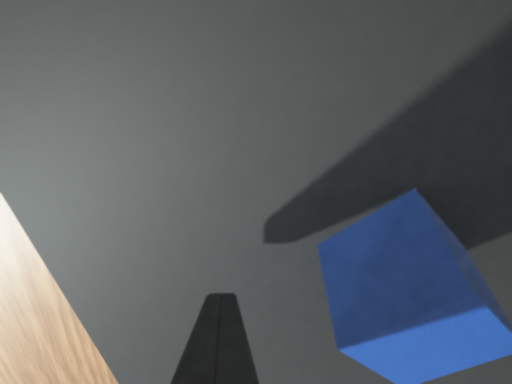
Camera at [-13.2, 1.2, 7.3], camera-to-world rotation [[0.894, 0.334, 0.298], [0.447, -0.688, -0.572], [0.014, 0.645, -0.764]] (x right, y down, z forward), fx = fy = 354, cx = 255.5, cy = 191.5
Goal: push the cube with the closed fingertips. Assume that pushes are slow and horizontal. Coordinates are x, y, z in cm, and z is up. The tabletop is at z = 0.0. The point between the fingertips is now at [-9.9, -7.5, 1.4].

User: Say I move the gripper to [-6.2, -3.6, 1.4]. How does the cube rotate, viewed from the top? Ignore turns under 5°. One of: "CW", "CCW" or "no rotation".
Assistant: CW

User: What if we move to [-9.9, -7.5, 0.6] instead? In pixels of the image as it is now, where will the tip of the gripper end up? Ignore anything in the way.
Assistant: [224, 277]
